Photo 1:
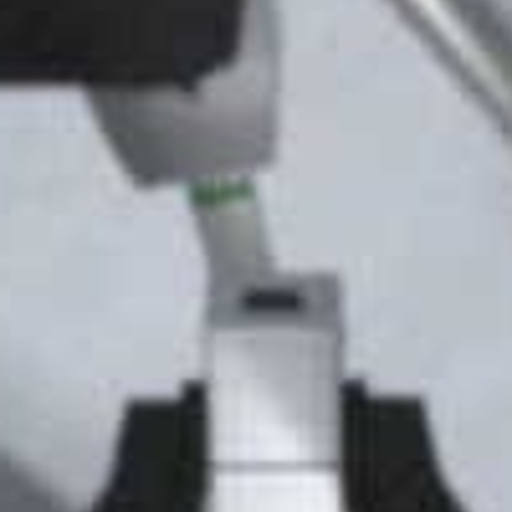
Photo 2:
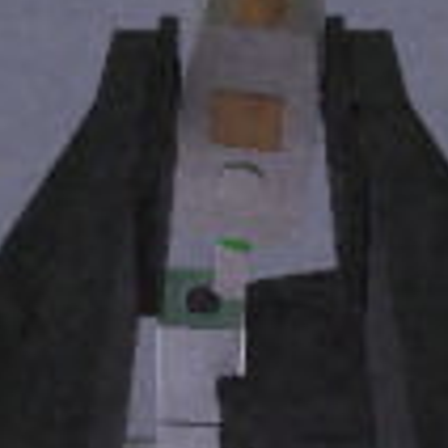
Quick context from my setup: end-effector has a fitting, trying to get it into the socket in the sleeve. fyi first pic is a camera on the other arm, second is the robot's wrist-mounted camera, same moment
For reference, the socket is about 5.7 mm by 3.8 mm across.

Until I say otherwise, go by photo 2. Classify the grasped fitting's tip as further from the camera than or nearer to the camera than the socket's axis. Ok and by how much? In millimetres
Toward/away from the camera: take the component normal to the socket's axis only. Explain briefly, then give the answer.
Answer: Photo 2: tip at (230, 282), socket at (202, 298)
Photo 1: tip at (246, 277), socket at (273, 299)
Let g be the gap along the axis, d the offset away from photo 2's camera, and s the offset to the right in photo 2
s ≈ 3.1 mm
In photo 2 it looks 1.8 mm out along the axis: 0.81 g + 0.59 d - 0.01 s = 1.8
In photo 1 it looks -2.1 mm across the axis (right is positive): 1.0 d + 0.04 s = -2.1
Solving: g = 3.9 mm, d = -2.2 mm
=> nearer, 2.2 mm
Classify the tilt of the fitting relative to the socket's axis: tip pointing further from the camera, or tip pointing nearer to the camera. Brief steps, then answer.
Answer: Tip at (230, 282)
30 mm back along its center line: (253, 78)
If it were straight, that would be at (235, 43)
The difference has a component of 28.6 px nearer to the camera
At about 4.57 px/mm, that's 28.6 / 4.57 = 6.3 mm
Its rear end leans asin(6.3 / 30) = 12° that way, so its tip points further from the camera
=> further
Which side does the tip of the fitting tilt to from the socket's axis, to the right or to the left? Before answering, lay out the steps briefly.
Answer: Tip at (230, 282)
30 mm back along its center line: (253, 78)
If it were straight, that would be at (235, 43)
The difference has a component of 18.0 px to the right
At about 9.89 px/mm, that's 18.0 / 9.89 = 1.8 mm
Its rear end leans asin(1.8 / 30) = 3° that way, so its tip points to the left
=> left
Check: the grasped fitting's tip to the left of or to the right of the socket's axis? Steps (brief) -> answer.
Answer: Tip at (230, 282), socket at (202, 298)
Gap along the axis ≈ 3.8 mm
Pushed straight in, it lands at (229, 310)
Its miss has a component of 27.4 px to the right
Scale that way ≈ 8.81 px/mm
Offset = 27.4 / 8.81 = 3.1 mm
=> right
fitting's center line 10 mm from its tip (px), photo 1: (218, 170)
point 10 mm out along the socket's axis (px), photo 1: (272, 190)
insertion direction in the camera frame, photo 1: [0.02, 0.84, 0.55]
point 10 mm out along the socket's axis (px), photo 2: (203, 224)
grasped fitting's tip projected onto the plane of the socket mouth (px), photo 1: (247, 318)
